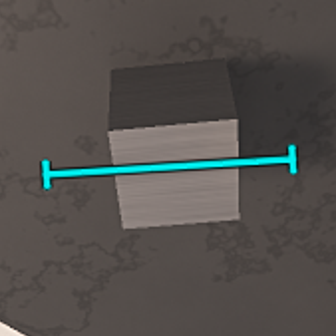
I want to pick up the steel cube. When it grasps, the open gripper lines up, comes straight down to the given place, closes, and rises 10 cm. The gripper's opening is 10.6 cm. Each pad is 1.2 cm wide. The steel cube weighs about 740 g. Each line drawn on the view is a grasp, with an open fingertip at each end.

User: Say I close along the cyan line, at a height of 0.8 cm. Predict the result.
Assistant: It's held firmly, and lifts cleanly.
